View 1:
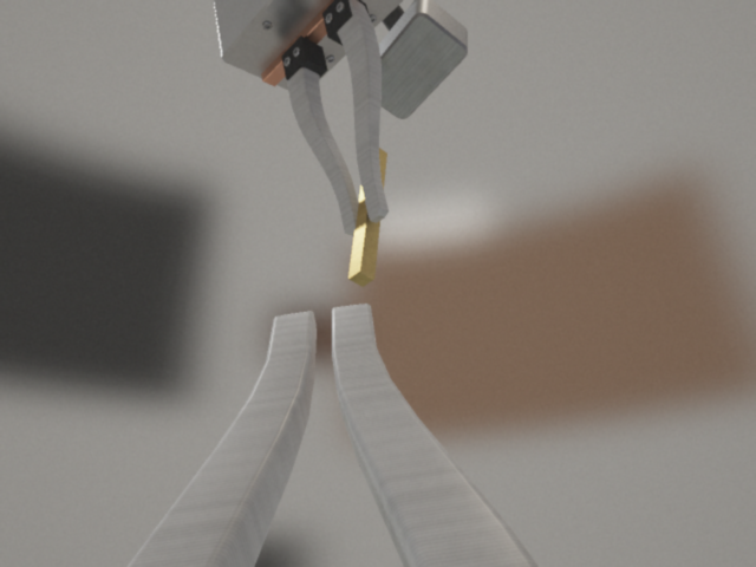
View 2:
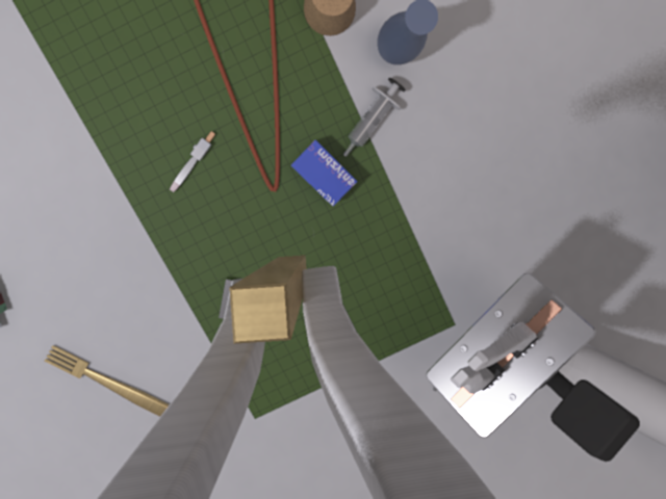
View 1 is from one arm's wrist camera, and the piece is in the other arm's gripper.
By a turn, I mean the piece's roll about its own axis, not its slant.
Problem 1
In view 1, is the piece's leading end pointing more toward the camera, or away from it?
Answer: toward
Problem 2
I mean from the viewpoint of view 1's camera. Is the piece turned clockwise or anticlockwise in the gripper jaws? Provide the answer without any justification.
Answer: anticlockwise
